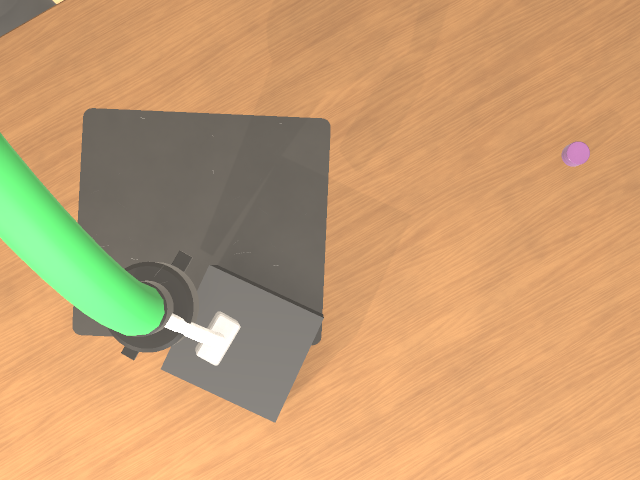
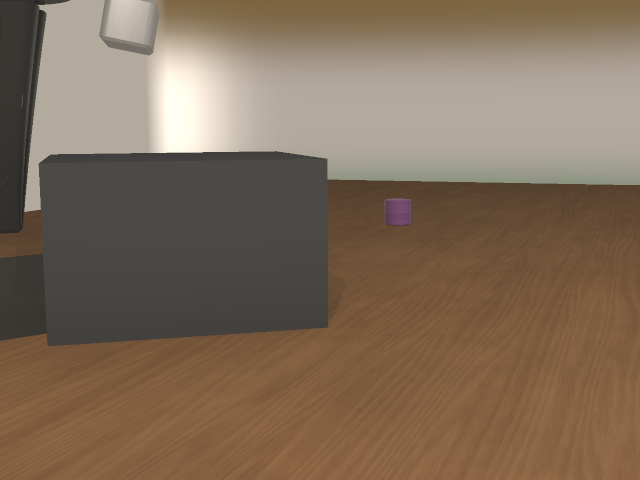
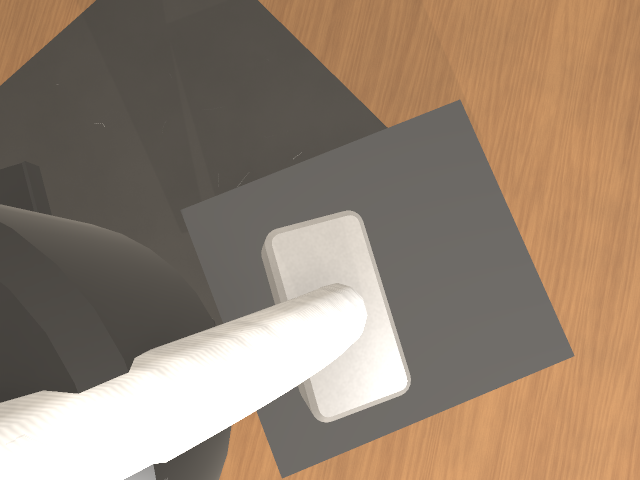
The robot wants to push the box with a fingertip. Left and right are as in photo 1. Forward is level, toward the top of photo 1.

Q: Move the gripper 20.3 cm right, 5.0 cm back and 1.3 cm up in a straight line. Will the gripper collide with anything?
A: Yes
